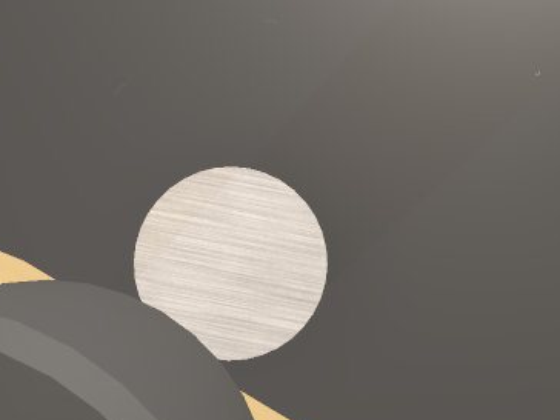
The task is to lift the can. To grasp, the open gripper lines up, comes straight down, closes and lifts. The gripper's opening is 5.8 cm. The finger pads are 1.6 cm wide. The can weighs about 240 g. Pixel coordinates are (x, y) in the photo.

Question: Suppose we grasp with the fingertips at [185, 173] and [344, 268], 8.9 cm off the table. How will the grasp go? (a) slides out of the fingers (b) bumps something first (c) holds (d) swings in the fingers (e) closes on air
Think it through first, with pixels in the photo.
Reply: Way in: clear.
The fingers overlap it by 4.5 cm from their tips.
Width at the pads: 5.0 cm
Once gripped, the pads press on it about 15° from head-on.
Weight: about 240 g
Center of mass: [245, 260], 1.5 cm horizontally from the middle of where it's gripped
The pads can hold that.
Answer: c
